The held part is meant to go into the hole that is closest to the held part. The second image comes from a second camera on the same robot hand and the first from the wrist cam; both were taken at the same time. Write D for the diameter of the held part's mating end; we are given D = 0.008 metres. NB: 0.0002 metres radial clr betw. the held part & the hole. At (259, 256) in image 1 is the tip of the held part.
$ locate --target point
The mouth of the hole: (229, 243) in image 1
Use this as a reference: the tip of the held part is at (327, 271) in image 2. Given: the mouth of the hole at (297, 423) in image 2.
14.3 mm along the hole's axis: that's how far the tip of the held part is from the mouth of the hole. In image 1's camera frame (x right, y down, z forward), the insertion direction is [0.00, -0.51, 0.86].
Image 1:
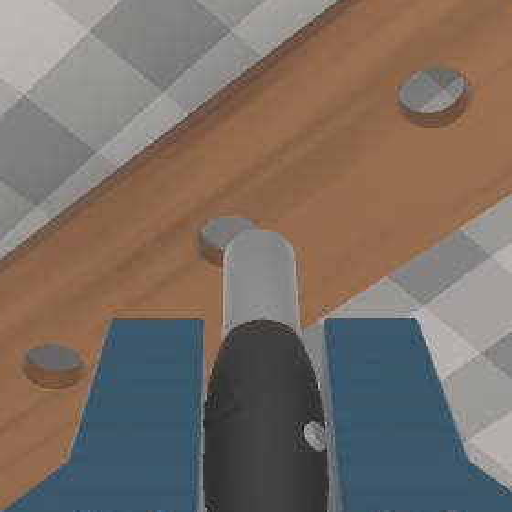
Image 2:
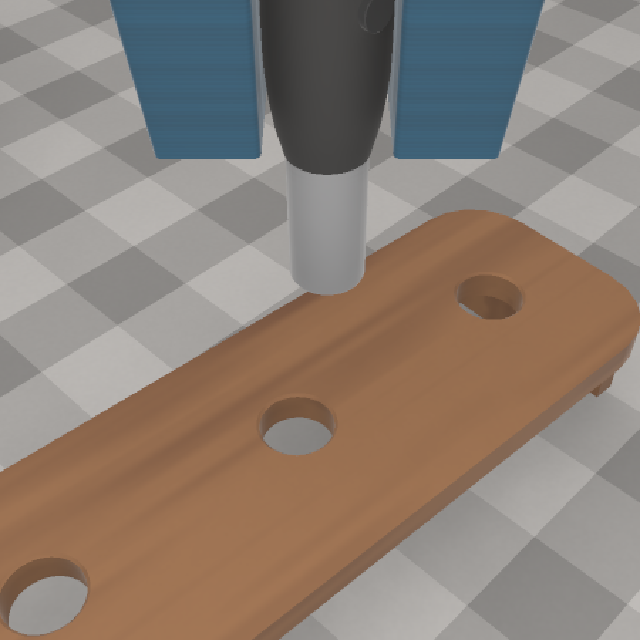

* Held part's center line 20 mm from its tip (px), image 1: (263, 385)
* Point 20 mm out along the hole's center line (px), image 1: (229, 354)
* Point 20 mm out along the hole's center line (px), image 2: (291, 288)
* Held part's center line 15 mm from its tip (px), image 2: (327, 150)
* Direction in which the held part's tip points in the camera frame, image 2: [0.00, 0.67, 0.74]
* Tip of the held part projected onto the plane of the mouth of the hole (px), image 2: (327, 363)
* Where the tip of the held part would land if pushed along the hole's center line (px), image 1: (257, 183)
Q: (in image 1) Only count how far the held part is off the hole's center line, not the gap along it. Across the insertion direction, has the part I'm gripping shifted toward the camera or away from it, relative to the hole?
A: It has shifted toward the camera.
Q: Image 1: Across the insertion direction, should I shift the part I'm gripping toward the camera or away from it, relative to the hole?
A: I should shift it away from the camera.
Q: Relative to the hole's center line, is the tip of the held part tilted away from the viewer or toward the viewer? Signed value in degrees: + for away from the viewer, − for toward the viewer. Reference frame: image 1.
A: 0
